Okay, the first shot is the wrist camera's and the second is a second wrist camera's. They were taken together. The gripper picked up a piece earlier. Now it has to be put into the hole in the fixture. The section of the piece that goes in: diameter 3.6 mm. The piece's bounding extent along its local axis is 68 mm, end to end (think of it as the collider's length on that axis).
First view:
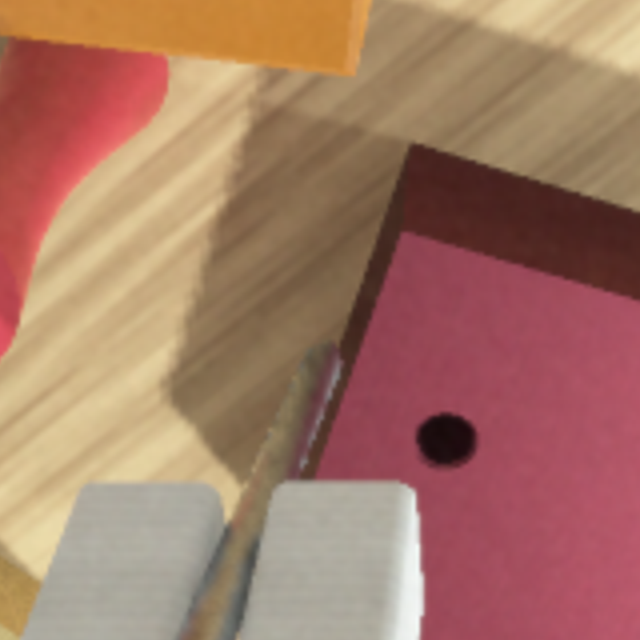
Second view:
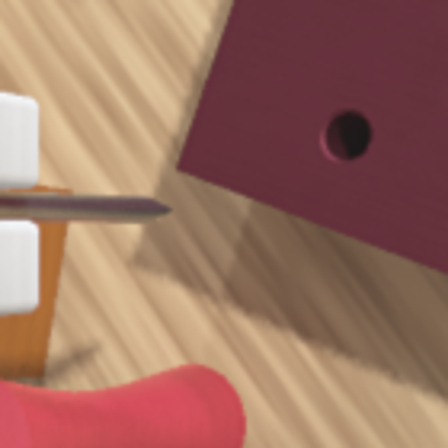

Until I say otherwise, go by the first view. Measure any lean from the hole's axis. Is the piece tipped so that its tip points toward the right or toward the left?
Its tip points toward the right.

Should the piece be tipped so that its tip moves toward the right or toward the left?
Its tip should move toward the left.

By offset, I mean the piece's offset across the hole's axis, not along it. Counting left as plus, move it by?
-12.4 mm

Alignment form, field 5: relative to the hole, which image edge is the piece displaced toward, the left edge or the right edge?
Left edge

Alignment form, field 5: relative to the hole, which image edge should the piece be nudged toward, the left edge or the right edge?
Right edge

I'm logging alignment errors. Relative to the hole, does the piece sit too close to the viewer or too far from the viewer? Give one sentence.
It sits too close to the viewer.

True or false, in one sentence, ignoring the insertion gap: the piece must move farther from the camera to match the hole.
True, it must move farther from the camera.

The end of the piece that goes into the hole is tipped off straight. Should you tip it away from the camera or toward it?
toward

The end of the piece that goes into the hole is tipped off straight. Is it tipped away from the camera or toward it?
away
